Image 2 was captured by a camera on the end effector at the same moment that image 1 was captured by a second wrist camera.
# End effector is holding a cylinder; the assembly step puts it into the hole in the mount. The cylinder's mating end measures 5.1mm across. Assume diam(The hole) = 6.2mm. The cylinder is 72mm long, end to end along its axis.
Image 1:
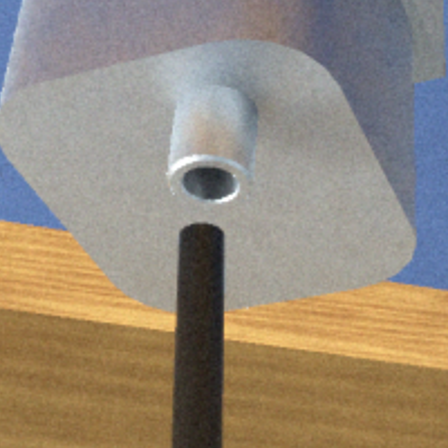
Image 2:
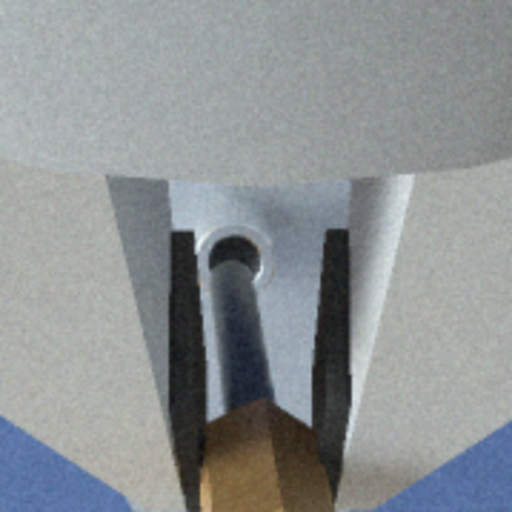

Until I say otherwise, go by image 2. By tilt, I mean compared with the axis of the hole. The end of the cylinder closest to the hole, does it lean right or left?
It leans left.

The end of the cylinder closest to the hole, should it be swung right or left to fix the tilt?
It should be swung right.

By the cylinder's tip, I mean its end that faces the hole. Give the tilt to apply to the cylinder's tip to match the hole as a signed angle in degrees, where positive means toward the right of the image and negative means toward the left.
+3.5°
